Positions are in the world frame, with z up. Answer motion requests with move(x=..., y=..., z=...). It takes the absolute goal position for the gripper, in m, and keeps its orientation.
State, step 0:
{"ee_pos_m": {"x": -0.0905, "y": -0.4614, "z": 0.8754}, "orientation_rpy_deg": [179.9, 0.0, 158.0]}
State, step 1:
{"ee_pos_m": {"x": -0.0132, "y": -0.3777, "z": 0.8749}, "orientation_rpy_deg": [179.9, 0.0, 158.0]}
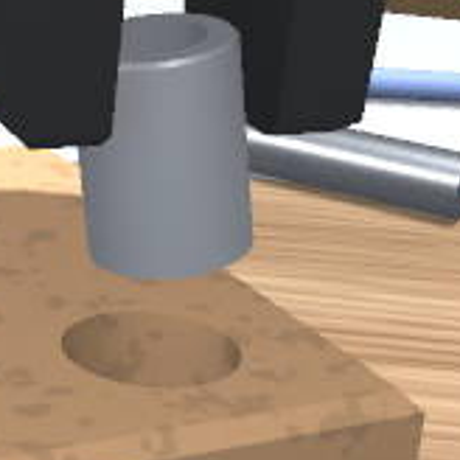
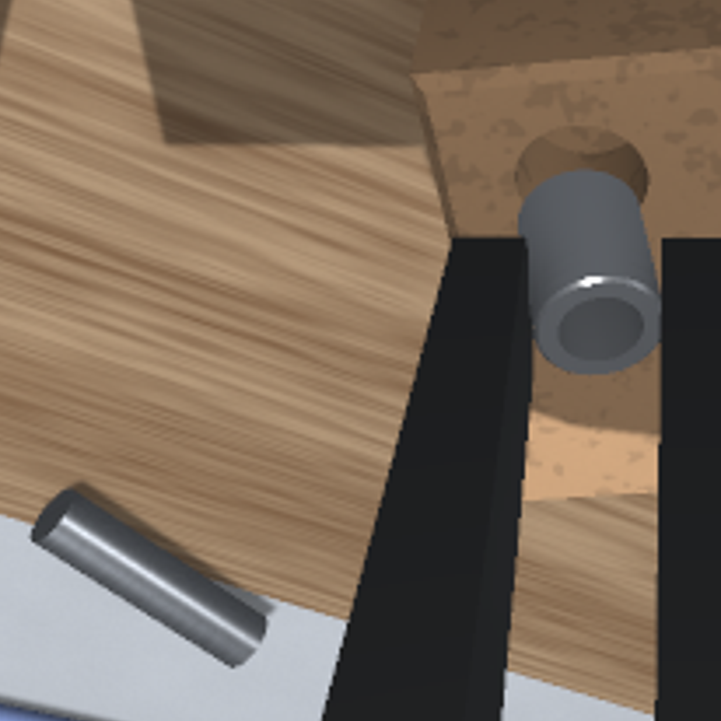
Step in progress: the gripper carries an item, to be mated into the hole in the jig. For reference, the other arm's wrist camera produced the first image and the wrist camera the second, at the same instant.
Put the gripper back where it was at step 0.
move(x=-0.0905, y=-0.4614, z=0.8754)
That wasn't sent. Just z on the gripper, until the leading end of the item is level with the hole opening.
move(x=-0.0132, y=-0.3777, z=0.8655)
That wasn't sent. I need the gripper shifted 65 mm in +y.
move(x=-0.0132, y=-0.3127, z=0.8749)
